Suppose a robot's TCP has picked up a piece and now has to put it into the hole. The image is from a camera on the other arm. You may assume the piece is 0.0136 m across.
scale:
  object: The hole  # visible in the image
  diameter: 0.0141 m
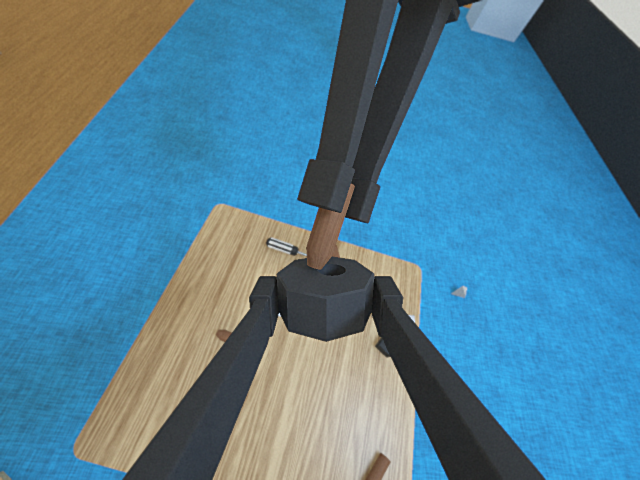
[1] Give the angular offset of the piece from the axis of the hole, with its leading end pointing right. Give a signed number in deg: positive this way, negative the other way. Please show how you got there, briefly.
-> Leading end at (314, 266)
20 mm back along its center line: (326, 228)
If it were straight, that would be at (314, 227)
The difference has a component of 12.5 px right
At about 2.09 px/mm, that's 12.5 / 2.09 = 6.0 mm
Its tail end leans asin(6.0 / 20) = 17° that way, so its leading end points left
=> -17
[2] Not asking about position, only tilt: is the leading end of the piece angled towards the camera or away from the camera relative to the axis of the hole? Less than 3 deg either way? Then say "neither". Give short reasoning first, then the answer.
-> If it were straight, the piece would be seen about 67° from end-on
It's seen about 81° from end-on
Its tail end leans 81 - 67 = 14° away from the camera, so its leading end points towards the camera
=> towards
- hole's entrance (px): (331, 269)
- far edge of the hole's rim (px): (331, 264)
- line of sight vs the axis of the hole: 66 deg
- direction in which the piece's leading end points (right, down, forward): [-0.30, 0.95, 0.06]
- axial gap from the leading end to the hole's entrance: 2.0 mm
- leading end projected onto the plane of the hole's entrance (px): (314, 270)
